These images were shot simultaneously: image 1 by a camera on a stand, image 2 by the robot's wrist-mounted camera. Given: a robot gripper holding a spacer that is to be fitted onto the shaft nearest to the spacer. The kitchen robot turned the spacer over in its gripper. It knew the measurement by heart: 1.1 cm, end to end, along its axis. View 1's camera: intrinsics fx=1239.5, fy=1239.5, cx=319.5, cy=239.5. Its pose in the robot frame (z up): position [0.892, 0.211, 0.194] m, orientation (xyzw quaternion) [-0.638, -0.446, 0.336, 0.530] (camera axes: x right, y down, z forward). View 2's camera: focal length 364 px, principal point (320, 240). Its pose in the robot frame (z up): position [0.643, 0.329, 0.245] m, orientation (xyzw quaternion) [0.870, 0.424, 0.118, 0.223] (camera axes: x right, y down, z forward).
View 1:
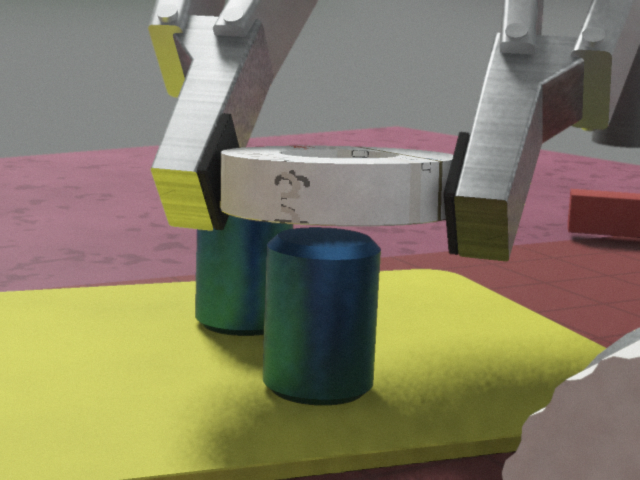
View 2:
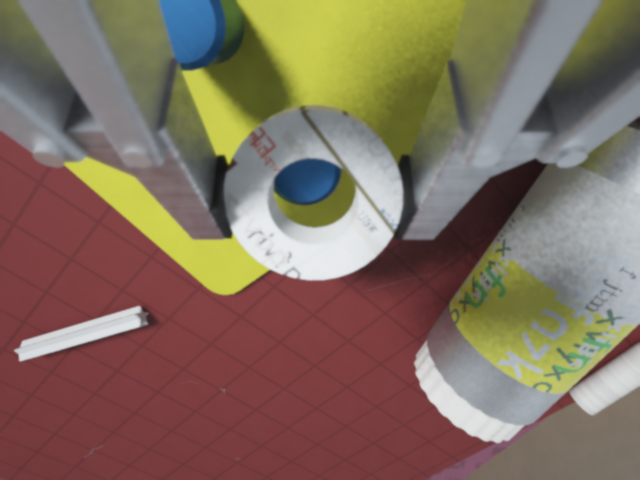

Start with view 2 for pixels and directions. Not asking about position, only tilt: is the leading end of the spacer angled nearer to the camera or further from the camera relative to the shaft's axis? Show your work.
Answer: If it were straight, the spacer would be seen about 21° from end-on
It's seen about 18° from end-on
Its back end leans 21 - 18 = 3° nearer to the camera, so its leading end points further from the camera
Final answer: Further
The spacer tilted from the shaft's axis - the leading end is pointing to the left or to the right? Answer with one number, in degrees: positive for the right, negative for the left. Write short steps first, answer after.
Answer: Leading end at (314, 190)
10 mm back along its center line: (313, 201)
If it were straight, that would be at (314, 204)
The difference has a component of 1.7 px to the left
At about 3.84 px/mm, that's 1.7 / 3.84 = 0.4 mm
Its back end leans asin(0.4 / 10) = 2° that way, so its leading end points to the right
Final answer: 2
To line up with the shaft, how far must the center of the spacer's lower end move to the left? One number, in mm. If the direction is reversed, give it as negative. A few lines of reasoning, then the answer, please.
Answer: Leading end at (314, 190), shaft at (303, 172)
Gap along the axis ≈ 6.1 mm
Pushed straight on, it lands at (314, 182)
Its miss has a component of 11.5 px to the right
Scale that way ≈ 3.37 px/mm
Offset = 11.5 / 3.37 = 3.4 mm
Final answer: 3.4
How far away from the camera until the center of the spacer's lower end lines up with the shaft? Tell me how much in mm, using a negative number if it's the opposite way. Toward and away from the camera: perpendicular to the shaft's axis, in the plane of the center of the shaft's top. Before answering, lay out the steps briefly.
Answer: View 2: leading end at (314, 190), shaft at (303, 172)
View 1: leading end at (337, 211), shaft at (324, 236)
Let g be the gap along the axis, d the offset away from view 2's camera, and s the offset to the right in view 2
s ≈ 3.4 mm
In view 2 it looks 4.6 mm out along the axis: 0.32 g + 0.95 d - 0.05 s = 4.6
In view 1 it looks 5.2 mm out along the axis: 0.98 g - 0.2 d - 0.06 s = 5.2
Solving: g = 6.1 mm, d = 3.0 mm
Final answer: -3.0
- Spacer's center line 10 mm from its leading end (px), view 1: (339, 160)
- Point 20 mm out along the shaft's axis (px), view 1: (329, 137)
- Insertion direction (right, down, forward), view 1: [-0.04, 0.98, 0.21]
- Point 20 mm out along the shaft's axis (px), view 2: (301, 199)
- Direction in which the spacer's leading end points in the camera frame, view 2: [0.03, -0.43, 0.90]
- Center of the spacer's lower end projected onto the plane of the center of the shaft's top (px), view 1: (336, 241)
